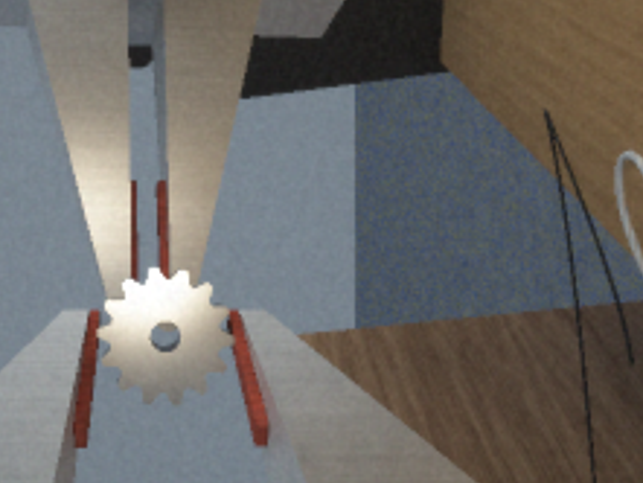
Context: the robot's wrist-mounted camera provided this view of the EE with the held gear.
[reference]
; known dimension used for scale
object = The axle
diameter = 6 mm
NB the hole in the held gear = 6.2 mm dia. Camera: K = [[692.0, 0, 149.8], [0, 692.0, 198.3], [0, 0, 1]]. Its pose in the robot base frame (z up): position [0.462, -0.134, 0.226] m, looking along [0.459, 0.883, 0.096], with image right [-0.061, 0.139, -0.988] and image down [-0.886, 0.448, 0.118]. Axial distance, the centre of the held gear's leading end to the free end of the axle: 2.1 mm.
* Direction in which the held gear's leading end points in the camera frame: [-0.01, 0.09, 1.00]
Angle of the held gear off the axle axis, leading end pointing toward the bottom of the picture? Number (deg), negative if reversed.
0
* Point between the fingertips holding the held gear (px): (163, 319)
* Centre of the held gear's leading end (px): (163, 331)
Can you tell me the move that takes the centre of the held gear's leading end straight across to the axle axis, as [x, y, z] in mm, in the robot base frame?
[2.5, -0.7, -1.6]
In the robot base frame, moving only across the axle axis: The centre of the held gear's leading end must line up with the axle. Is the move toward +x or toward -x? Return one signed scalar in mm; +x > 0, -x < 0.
3
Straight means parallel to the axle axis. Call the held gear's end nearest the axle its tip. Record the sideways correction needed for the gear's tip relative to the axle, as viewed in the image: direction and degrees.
Left, 6°
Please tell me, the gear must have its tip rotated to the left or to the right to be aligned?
To the left.
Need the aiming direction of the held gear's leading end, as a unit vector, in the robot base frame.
[0.38, 0.92, 0.12]
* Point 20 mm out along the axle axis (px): (184, 325)
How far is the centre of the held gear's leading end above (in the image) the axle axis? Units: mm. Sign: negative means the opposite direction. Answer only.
-3
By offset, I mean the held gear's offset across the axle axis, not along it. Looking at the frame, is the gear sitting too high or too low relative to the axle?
Too low
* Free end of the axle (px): (168, 317)
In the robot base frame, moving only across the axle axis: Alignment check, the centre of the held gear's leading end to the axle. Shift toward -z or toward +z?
-z
